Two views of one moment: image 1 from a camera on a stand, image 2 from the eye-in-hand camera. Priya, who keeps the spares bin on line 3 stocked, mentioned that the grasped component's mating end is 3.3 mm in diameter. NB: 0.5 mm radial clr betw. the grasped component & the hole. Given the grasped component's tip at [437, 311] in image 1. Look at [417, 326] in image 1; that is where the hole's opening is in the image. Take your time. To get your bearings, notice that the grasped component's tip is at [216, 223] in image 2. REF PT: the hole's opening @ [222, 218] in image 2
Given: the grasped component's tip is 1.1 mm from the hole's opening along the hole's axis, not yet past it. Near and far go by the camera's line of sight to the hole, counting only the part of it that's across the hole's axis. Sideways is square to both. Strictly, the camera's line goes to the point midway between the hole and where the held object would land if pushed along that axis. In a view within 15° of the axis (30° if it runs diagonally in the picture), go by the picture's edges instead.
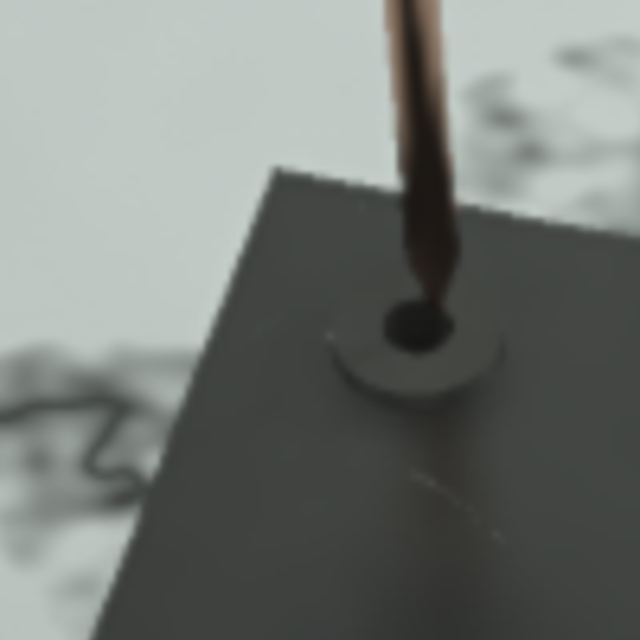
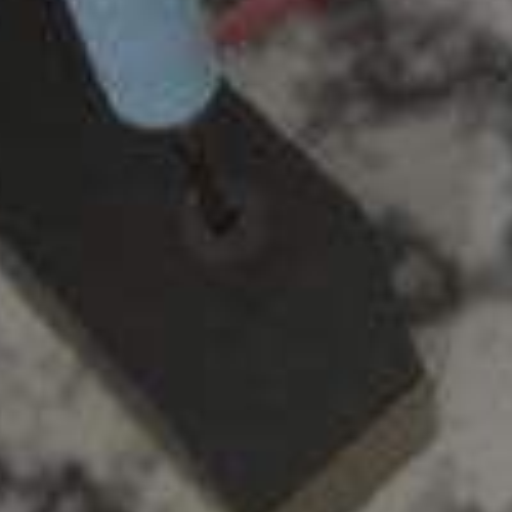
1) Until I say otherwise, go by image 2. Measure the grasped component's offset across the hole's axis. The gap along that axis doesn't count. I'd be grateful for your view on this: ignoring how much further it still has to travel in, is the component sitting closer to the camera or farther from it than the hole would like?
closer
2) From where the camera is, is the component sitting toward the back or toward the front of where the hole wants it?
front
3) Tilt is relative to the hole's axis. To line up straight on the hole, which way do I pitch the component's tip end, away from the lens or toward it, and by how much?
Toward the lens, 2°
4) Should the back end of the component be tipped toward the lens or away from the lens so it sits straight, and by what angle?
Away from the lens, 2°
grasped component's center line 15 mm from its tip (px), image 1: [423, 136]
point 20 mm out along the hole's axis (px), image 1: [407, 105]
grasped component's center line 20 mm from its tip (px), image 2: [185, 139]
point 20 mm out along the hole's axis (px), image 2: [181, 134]
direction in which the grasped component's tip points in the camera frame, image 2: [-0.01, 0.33, 0.94]
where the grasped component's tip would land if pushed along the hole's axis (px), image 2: [218, 227]
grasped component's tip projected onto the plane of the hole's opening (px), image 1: [438, 323]
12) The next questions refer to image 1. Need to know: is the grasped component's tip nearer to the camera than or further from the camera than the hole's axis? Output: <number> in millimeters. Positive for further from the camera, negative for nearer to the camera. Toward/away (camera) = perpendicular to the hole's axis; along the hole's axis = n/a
0.2
